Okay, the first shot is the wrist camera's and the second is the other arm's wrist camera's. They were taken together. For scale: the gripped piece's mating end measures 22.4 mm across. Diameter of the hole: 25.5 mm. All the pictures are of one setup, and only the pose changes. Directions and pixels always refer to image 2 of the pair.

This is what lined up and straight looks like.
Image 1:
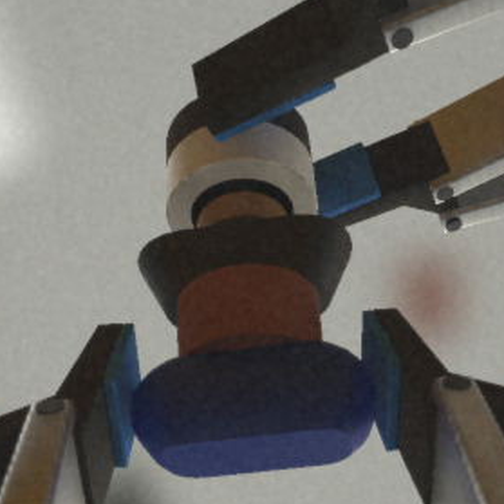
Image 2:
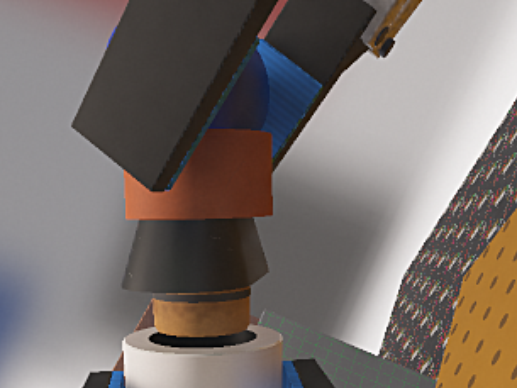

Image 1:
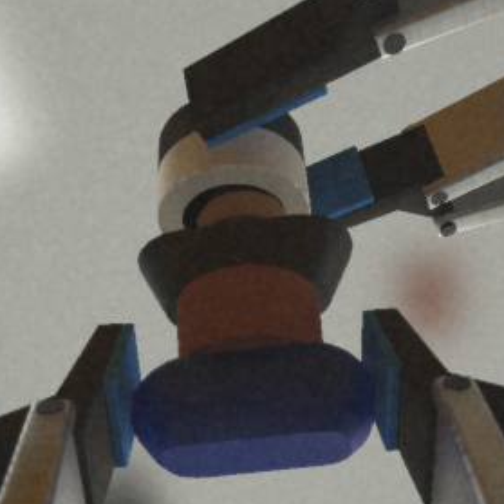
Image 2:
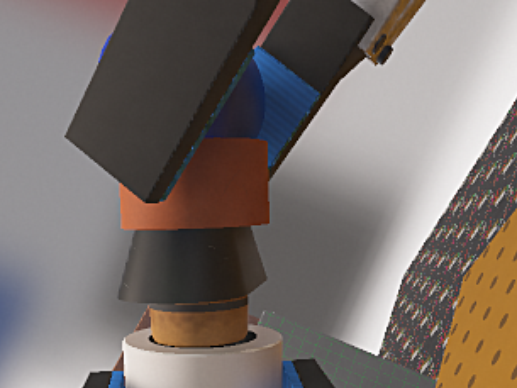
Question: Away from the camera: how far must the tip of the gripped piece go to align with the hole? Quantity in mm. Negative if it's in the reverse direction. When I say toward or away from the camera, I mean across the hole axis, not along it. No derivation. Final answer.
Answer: 1.9

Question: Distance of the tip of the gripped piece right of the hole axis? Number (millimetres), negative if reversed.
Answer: -0.6
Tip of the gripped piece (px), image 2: (200, 337)
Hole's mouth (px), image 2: (202, 336)
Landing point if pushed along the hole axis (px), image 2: (200, 338)
